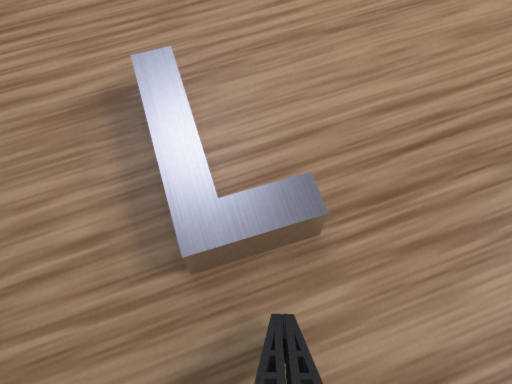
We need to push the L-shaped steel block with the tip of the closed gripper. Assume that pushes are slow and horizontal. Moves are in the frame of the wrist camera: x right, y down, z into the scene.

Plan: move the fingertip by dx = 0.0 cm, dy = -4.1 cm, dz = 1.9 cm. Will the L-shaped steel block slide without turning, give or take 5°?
No

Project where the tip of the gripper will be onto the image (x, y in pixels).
(279, 220)

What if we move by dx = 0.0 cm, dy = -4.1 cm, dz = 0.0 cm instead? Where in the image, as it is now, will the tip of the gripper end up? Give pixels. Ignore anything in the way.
(282, 225)

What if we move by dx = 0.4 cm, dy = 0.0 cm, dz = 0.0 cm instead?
(291, 325)
